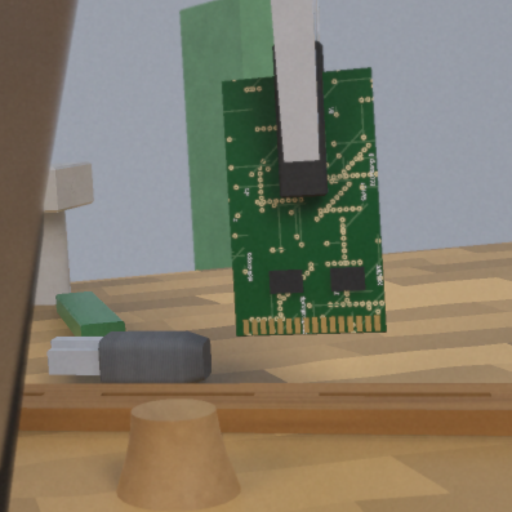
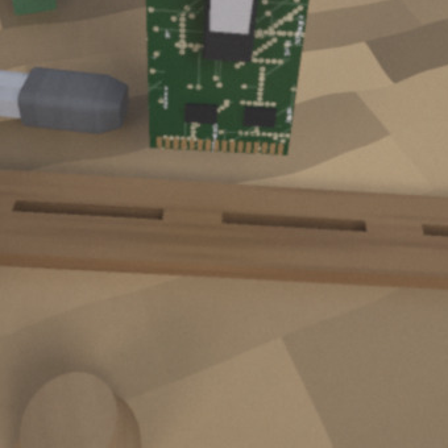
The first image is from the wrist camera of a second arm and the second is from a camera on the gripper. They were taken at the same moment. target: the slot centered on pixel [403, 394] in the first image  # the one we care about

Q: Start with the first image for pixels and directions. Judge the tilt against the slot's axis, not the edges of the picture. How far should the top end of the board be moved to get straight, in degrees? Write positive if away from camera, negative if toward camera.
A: -5°
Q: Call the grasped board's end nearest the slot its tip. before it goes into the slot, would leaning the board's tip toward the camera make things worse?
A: yes
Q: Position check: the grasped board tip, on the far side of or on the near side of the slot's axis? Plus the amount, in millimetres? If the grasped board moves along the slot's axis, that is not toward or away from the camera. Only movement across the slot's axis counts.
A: Far side, 12.2 mm
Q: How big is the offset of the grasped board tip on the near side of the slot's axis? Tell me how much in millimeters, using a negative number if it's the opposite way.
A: -12.2
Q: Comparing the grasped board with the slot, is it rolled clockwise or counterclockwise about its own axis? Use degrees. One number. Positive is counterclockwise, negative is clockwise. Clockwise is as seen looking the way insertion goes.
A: 0
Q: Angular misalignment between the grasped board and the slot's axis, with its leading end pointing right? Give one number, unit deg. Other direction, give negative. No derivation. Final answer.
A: 1
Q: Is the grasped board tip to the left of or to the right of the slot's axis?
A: Left
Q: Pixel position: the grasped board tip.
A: (310,334)
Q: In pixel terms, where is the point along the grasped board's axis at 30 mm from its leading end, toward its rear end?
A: (303,207)
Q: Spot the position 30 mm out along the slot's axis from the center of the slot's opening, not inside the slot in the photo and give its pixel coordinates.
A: (397,260)
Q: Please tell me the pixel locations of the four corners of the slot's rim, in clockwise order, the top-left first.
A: (319,392), (490,392), (491,396), (318,396)
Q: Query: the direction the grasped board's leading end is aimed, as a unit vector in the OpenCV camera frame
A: [0.06, 1.00, 0.01]
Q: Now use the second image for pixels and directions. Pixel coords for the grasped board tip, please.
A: (219,150)
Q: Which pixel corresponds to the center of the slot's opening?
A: (294,221)
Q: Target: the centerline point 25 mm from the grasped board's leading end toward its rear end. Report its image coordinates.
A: (223,70)
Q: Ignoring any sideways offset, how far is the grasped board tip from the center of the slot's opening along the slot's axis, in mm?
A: 11.5 mm
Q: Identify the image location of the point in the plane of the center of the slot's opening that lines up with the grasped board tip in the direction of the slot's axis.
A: (216,179)
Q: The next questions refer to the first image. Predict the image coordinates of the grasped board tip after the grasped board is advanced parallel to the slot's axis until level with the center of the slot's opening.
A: (312,381)
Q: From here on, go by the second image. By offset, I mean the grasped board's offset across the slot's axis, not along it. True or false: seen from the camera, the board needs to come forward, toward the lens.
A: True
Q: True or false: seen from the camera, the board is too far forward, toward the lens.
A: False
